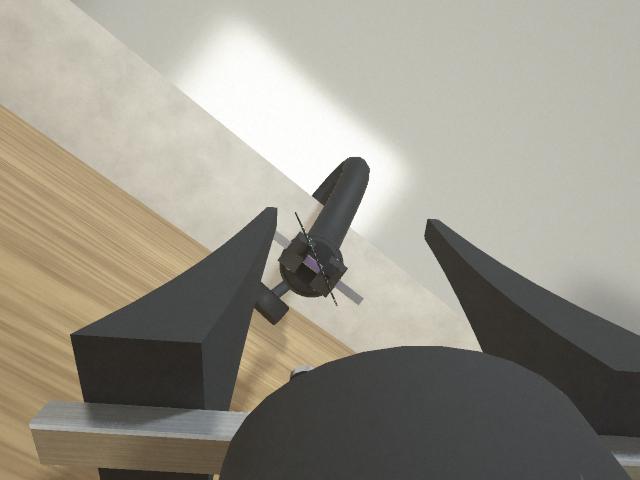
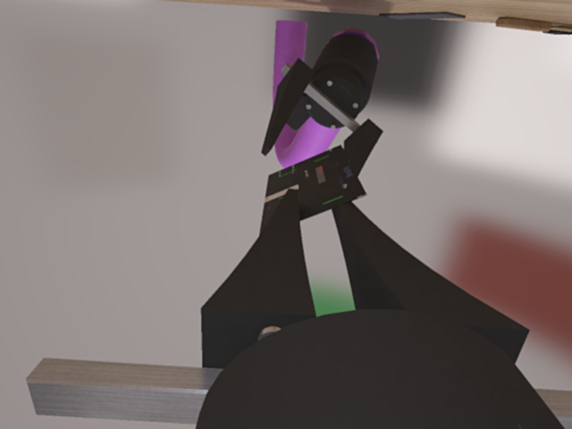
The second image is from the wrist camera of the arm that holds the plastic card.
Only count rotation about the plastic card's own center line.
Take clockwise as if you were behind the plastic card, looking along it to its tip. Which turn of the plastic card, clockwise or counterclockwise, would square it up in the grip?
Clockwise
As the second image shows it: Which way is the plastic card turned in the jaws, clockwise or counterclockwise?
Counterclockwise
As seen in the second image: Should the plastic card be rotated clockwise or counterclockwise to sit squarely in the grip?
Clockwise
